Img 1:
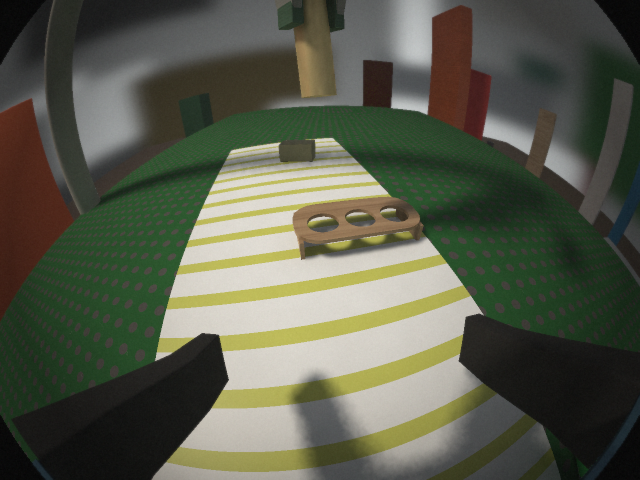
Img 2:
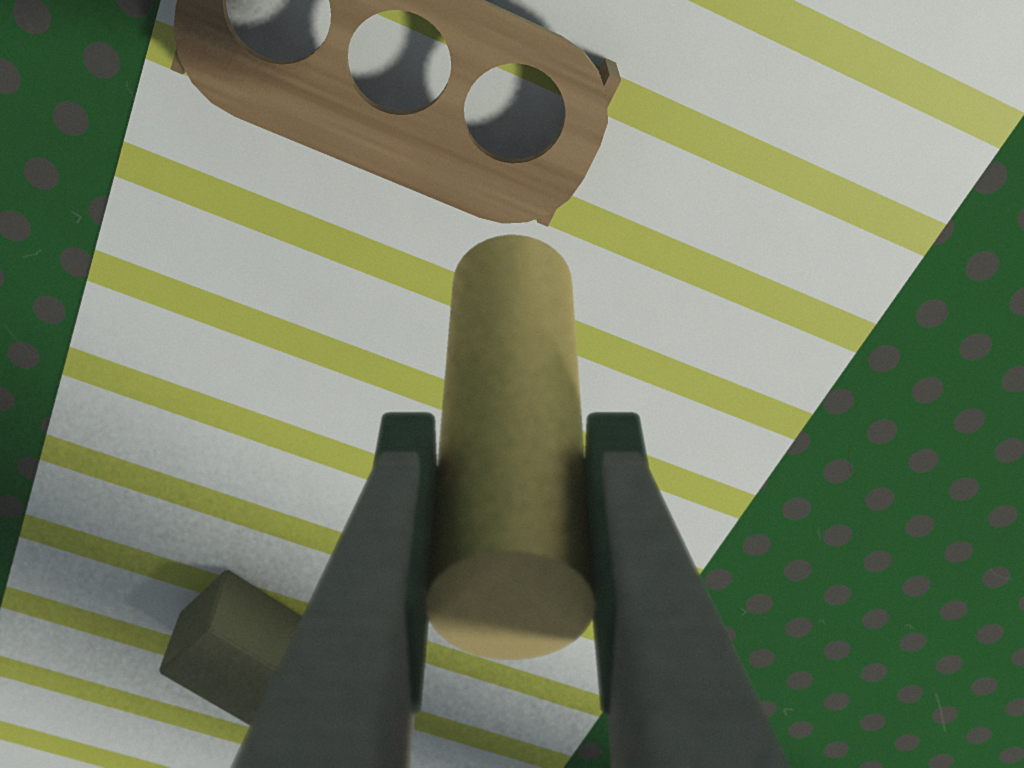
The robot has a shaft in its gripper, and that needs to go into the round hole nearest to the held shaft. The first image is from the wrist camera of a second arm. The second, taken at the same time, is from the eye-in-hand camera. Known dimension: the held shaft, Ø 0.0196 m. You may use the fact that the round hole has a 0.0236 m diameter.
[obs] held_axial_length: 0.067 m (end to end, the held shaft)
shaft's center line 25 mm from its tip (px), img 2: [511, 382]
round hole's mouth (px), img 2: [514, 114]
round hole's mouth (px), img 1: [323, 222]
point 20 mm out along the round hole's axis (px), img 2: [514, 143]
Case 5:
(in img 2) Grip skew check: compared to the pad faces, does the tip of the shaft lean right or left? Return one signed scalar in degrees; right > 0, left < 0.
0
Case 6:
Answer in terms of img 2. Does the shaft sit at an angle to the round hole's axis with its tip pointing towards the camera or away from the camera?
towards
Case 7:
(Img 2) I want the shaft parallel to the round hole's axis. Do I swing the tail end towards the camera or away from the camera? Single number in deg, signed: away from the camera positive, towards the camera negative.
-7
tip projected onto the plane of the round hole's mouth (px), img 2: [512, 118]
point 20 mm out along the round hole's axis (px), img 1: [322, 198]
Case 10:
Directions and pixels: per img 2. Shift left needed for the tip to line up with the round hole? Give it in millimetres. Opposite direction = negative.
-0.6
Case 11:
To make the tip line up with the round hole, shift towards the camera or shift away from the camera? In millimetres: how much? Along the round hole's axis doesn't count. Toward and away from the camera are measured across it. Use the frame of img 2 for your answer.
0.8 mm towards
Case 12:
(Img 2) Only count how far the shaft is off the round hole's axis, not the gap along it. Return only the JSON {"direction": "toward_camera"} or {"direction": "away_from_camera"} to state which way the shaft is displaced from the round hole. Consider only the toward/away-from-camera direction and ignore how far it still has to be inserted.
{"direction": "away_from_camera"}
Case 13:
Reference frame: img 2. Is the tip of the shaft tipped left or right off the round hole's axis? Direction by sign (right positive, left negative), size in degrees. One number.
0
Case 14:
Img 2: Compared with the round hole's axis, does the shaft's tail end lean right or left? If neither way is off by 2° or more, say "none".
none
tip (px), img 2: [512, 286]
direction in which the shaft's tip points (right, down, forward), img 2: [0.01, -0.63, 0.78]
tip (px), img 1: [319, 96]
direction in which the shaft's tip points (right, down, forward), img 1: [0.10, 0.83, 0.55]
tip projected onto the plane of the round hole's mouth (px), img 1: [323, 221]
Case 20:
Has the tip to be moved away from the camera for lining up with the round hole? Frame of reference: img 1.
no
